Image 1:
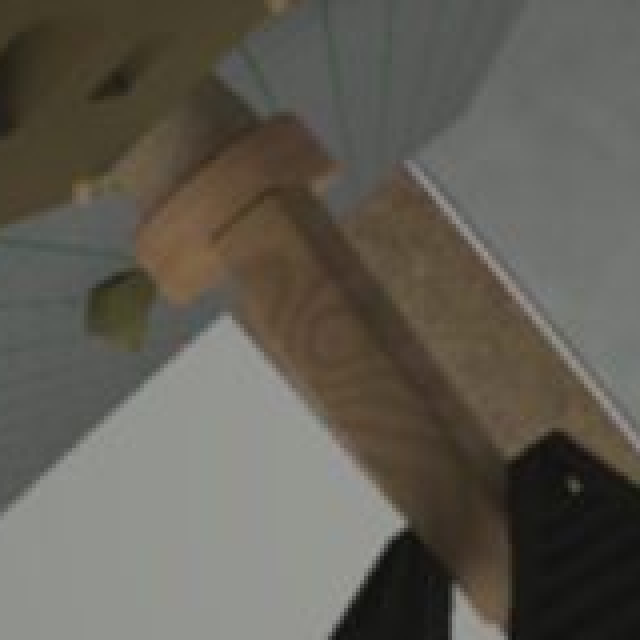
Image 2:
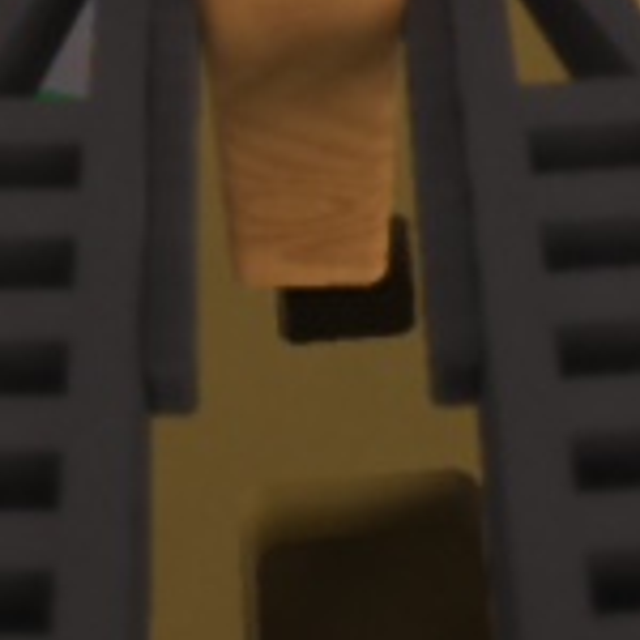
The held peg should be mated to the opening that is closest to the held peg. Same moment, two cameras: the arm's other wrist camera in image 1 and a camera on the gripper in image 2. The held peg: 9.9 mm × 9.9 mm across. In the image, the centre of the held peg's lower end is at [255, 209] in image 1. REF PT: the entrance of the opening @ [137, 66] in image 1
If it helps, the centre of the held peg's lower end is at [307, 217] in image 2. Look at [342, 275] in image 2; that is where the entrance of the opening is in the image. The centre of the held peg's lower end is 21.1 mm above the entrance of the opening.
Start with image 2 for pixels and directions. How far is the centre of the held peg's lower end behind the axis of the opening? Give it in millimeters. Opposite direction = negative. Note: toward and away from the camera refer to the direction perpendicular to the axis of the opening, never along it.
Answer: -4.0

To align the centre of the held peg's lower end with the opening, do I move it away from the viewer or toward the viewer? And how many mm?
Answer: away, 4.0 mm
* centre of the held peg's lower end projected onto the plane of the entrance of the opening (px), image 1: [129, 58]
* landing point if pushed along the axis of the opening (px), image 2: [325, 327]
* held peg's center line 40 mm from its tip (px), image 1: [481, 521]
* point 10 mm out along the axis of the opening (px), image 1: [193, 134]

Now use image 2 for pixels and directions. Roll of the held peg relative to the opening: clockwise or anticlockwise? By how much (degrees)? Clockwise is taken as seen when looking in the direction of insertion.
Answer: clockwise, 2°

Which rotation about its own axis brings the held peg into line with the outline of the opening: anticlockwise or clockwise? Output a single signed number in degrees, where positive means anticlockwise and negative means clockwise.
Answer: 2
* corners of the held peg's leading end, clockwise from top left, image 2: [239, 159], [370, 154], [376, 276], [242, 280]
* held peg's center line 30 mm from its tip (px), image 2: [300, 37]

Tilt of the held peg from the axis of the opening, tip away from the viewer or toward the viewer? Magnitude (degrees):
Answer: away, 4°

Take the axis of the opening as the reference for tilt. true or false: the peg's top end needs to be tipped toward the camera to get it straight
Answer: false

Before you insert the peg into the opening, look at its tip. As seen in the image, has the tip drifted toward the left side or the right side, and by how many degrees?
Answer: The left side, 2 degrees

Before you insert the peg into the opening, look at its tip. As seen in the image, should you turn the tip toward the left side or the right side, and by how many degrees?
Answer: The right side, 2 degrees

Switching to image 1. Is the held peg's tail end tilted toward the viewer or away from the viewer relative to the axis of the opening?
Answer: toward

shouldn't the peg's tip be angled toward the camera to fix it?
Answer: yes
